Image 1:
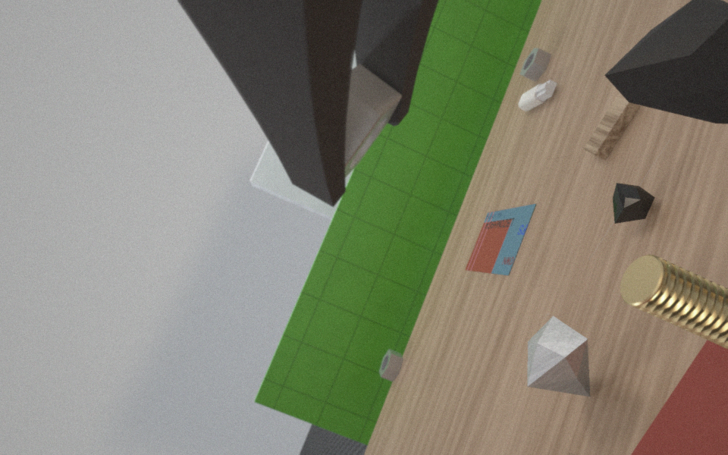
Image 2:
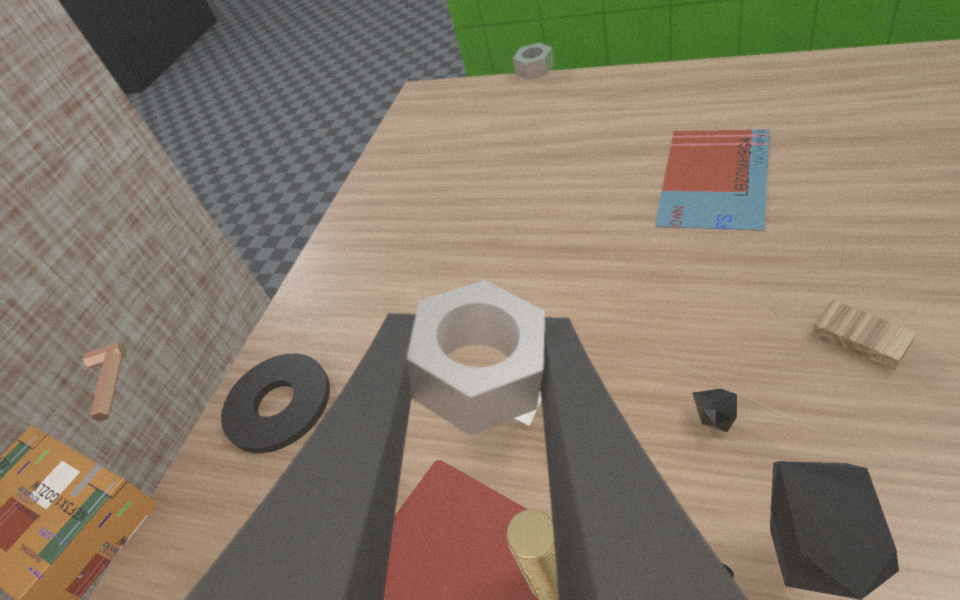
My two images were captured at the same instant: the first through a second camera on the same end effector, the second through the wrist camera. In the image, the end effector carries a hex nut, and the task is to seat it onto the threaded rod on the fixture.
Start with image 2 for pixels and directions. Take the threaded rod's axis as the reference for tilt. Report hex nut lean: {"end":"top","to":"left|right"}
{"end":"top","to":"right"}

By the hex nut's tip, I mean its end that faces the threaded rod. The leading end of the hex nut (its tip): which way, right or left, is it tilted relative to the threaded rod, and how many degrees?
Left, 14°

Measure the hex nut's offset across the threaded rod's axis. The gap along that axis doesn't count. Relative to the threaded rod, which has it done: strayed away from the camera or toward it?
toward

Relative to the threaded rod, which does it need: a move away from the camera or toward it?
away

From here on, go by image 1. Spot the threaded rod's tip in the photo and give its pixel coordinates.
[639, 279]

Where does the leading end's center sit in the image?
[368, 142]

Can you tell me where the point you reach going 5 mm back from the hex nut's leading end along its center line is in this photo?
[353, 131]

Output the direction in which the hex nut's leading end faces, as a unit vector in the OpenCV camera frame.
[0.80, 0.60, 0.01]

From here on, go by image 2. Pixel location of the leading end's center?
[477, 375]

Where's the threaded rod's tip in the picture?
[530, 532]

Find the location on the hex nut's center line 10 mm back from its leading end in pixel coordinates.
[477, 345]

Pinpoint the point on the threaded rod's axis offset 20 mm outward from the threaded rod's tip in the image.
[518, 504]

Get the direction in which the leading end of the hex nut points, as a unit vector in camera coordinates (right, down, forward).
[-0.02, 0.68, 0.74]

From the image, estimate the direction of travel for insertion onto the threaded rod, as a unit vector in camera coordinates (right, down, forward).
[0.23, 0.66, 0.72]

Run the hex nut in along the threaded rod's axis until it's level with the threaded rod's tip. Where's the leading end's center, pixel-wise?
[541, 533]

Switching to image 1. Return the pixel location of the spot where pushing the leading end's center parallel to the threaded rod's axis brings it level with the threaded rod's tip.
[642, 268]

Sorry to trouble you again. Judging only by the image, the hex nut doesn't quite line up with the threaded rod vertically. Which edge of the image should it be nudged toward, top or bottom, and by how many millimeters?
Bottom, 3.1 mm
